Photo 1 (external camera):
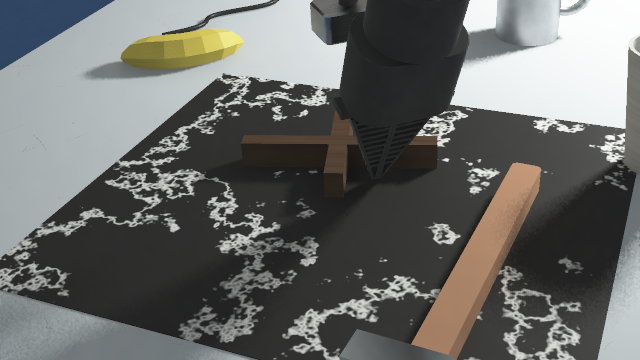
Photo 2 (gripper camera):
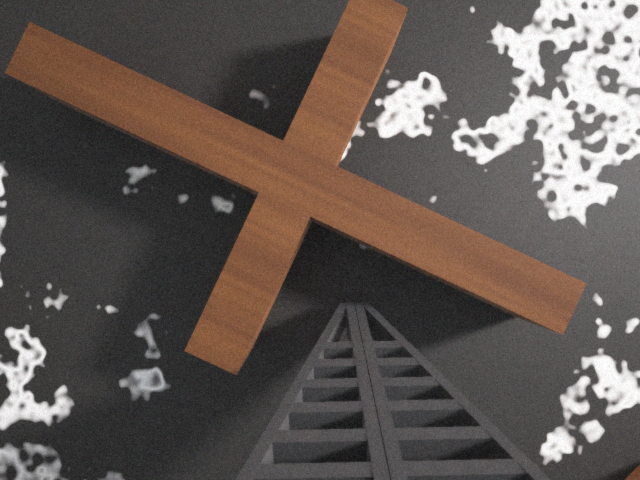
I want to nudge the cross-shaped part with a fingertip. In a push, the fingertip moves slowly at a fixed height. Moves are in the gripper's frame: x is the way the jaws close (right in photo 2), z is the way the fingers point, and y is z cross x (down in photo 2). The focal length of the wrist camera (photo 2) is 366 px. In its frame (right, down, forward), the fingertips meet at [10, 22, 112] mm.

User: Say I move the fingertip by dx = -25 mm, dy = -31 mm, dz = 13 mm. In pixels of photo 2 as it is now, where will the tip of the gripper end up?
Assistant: [271, 201]

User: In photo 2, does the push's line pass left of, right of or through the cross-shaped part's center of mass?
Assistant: Left of it

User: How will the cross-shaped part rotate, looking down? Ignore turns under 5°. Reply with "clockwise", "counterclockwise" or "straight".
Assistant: clockwise
